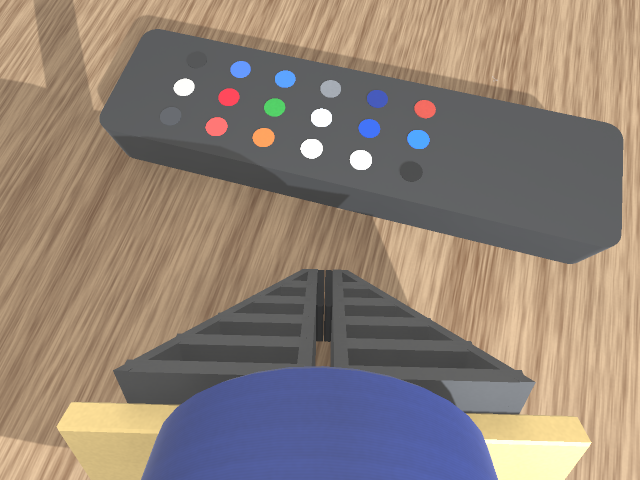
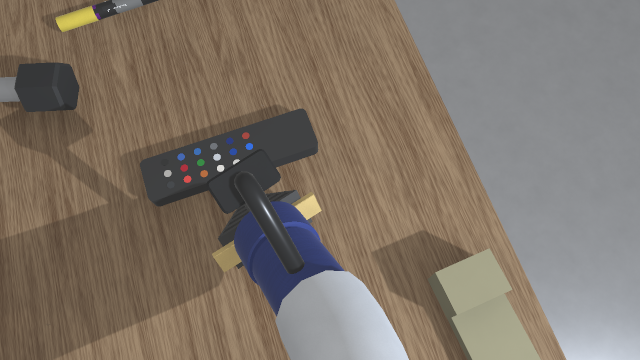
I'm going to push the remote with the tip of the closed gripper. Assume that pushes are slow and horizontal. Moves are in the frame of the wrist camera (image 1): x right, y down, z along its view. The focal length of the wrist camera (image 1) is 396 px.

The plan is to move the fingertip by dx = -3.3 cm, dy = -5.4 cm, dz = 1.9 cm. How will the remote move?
It slides, and turns clockwise by about 15° (seen from above).

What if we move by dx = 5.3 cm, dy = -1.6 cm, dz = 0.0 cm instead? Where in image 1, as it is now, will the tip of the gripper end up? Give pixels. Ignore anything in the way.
(496, 236)

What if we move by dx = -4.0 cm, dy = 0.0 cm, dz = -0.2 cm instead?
(193, 288)

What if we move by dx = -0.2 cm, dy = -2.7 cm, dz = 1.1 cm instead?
(319, 202)
